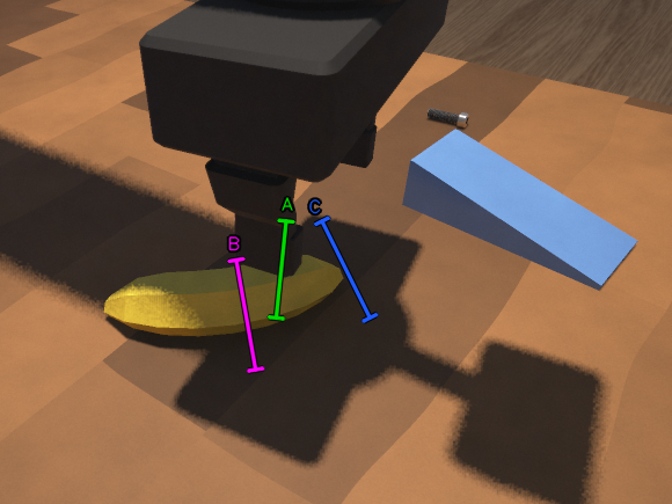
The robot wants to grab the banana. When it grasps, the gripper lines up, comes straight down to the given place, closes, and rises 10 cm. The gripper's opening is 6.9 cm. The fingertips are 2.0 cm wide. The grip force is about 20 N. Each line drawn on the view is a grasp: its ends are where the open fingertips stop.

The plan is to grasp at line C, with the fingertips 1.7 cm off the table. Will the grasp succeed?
No.
